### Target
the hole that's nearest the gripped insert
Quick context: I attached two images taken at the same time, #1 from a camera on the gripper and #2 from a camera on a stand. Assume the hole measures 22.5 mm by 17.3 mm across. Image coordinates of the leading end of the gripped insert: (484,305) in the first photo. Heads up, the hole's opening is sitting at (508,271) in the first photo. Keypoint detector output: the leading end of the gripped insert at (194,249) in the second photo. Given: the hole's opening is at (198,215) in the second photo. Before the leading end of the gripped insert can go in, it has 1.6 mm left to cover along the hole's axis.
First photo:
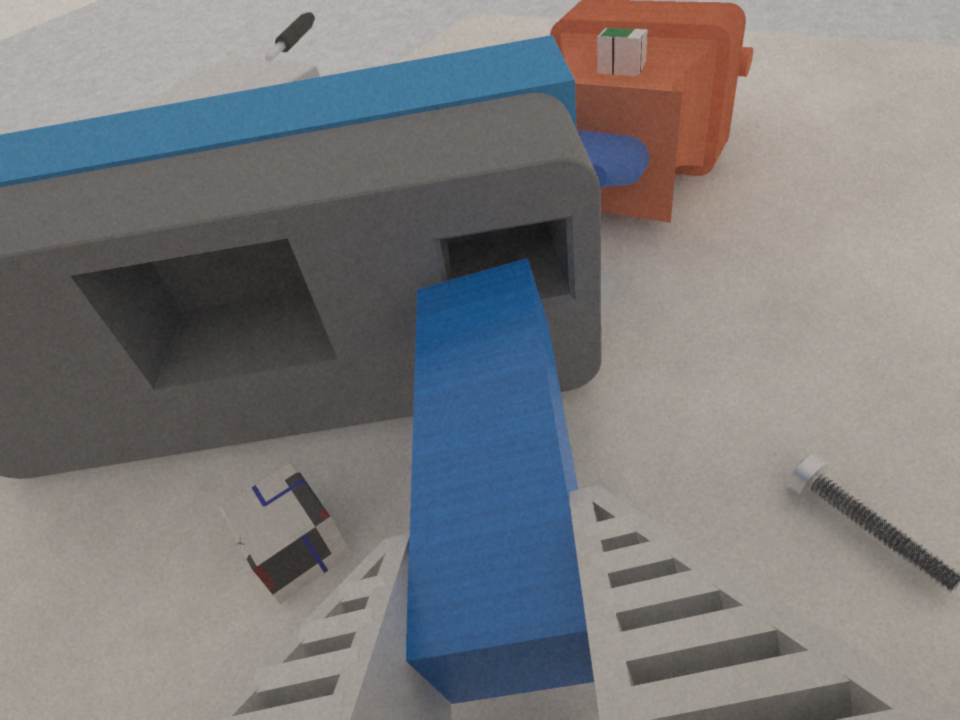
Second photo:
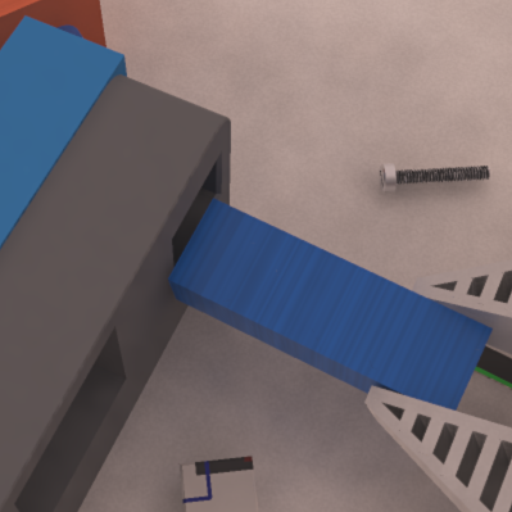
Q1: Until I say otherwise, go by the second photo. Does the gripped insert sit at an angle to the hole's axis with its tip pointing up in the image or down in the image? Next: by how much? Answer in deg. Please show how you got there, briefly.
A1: Tip at (194,249)
50 mm back along its center line: (397,347)
If it were straight, that would be at (402,338)
The difference has a component of 9.8 px down in the image
At about 4.64 px/mm, that's 9.8 / 4.64 = 2.1 mm
Its rear end leans asin(2.1 / 50) = 2° that way, so its tip points up in the image
Answer: up, 2°
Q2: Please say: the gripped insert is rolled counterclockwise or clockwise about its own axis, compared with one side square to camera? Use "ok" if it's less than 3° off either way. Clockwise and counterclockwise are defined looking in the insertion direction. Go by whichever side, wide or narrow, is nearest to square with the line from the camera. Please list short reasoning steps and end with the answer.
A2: Across its tip, its midline runs from (172,289) to (216,210)
Square to the camera, that would run from (174,291) to (214,207)
So it's rolled about 14° clockwise
Answer: clockwise
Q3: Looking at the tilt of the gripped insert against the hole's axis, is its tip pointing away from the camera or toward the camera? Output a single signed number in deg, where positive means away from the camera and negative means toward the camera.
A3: 1
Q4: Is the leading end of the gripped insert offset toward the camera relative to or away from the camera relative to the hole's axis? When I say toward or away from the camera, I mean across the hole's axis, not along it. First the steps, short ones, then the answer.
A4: The second photo: tip at (194,249), hole at (198,215)
The first photo: tip at (484,305), hole at (508,271)
Let g be the gap along the axis, d the offset away from the second photo's camera, and s the offset downward in the second photo
s ≈ 7.3 mm
In the second photo it looks 2.2 mm out along the axis: 0.97 g + 0.22 d = 2.2
In the first photo it looks 5.3 mm out along the axis: 0.61 g + 0.74 d + 0.29 s = 5.3
Solving: g = 1.6 mm, d = 3.0 mm
Answer: away
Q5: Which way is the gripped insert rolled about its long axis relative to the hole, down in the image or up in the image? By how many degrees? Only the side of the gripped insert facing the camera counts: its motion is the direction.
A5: down, 10°
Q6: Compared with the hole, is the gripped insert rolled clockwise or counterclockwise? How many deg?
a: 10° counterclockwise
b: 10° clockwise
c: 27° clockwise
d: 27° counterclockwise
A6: a
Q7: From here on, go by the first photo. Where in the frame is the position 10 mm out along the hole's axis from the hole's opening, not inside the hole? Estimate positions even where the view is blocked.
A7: (515,306)
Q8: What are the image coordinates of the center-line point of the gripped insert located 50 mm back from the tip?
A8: (503,545)
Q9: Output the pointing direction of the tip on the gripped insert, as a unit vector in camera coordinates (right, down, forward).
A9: [-0.04, -0.71, 0.70]
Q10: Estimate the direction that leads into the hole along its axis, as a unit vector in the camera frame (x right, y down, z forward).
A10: [-0.09, -0.70, 0.71]
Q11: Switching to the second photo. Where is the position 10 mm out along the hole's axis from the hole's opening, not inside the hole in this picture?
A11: (238,232)
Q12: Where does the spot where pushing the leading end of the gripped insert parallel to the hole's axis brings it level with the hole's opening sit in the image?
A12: (187,246)
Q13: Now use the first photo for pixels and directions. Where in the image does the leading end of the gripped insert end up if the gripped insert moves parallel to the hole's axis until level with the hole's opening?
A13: (483,300)
